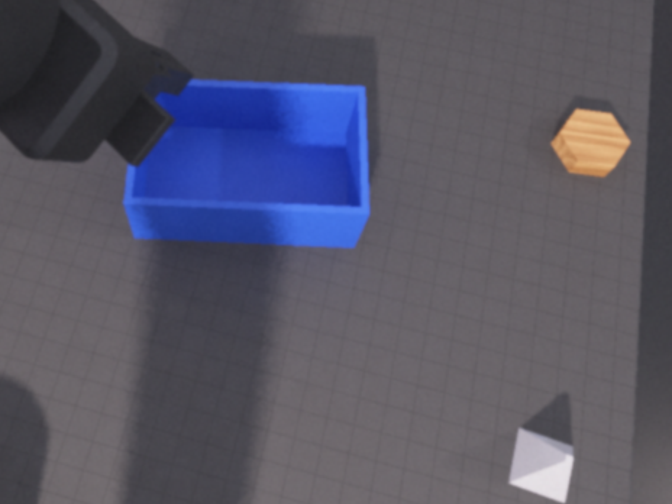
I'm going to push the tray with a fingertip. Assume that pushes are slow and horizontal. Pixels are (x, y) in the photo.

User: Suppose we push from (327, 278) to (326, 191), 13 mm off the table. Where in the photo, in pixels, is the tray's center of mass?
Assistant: (247, 168)

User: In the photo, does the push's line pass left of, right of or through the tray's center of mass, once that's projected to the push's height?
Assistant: Right of it

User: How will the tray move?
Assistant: It slides, and turns counterclockwise by about 25° (seen from above).
